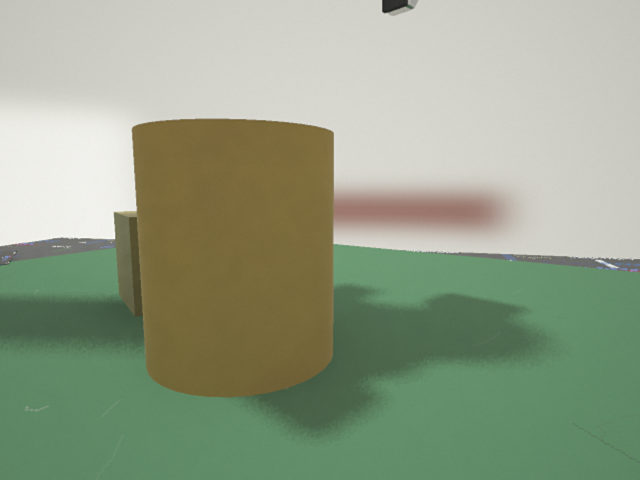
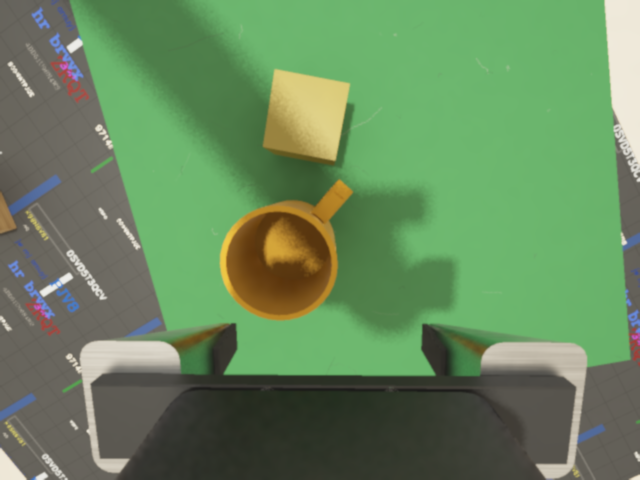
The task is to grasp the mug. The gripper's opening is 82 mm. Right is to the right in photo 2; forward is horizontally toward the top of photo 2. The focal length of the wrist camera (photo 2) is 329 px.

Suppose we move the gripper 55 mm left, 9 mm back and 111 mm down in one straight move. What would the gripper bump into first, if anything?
The mug

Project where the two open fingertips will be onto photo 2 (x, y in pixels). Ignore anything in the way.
(206, 283) and (310, 283)

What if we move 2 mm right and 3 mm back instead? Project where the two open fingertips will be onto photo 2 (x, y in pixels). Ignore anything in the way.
(242, 342) and (425, 343)

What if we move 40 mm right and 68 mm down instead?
(326, 290) and (454, 290)

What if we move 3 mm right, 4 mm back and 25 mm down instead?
(256, 321) and (413, 321)

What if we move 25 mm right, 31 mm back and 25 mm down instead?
(298, 369) and (452, 370)

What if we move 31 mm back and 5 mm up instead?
(237, 406) and (420, 407)

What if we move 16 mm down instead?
(246, 321) and (412, 321)

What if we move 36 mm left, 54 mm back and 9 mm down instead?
(176, 427) and (338, 428)

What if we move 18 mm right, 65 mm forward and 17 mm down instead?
(280, 189) and (456, 188)
